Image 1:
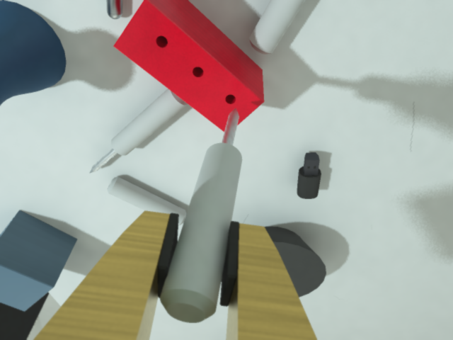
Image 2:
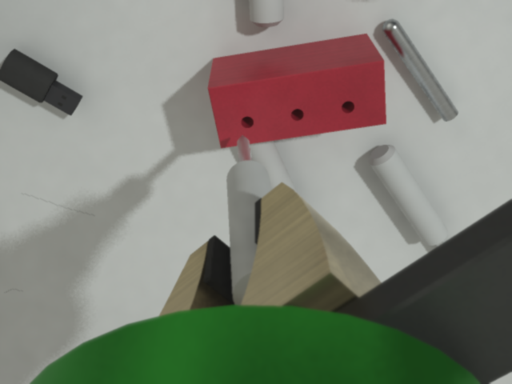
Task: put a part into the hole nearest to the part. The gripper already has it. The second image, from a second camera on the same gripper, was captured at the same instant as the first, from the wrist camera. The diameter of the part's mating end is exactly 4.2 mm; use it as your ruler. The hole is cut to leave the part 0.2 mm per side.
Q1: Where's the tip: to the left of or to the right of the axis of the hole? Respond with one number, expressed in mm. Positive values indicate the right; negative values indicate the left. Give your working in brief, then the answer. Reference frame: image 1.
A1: Tip at (235, 108), hole at (230, 99)
Gap along the axis ≈ 7.1 mm
Pushed straight in, it lands at (236, 99)
Its miss has a component of 5.9 px to the right
Scale that way ≈ 2.32 px/mm
Offset = 5.9 / 2.32 = 2.5 mm
Final answer: 2.5
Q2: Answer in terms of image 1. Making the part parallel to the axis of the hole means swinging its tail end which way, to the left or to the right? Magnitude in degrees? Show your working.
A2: Tip at (235, 108)
50 mm back along its center line: (215, 191)
If it were straight, that would be at (229, 194)
The difference has a component of 14.6 px to the left
At about 3.33 px/mm, that's 14.6 / 3.33 = 4.4 mm
Its tail end leans asin(4.4 / 50) = 5° that way, so its tip points to the right
Final answer: right, 5°
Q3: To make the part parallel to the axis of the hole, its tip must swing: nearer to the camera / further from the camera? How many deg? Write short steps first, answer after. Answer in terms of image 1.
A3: If it were straight, the part would be seen about 31° from end-on
It's seen about 30° from end-on
Its tail end leans 31 - 30 = 1° nearer to the camera, so its tip points further from the camera
Final answer: nearer, 1°
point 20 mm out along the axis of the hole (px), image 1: (228, 125)
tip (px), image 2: (242, 135)
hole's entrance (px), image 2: (247, 122)
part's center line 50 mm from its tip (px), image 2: (251, 208)
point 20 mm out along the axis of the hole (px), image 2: (247, 148)
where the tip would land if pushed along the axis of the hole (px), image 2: (242, 127)
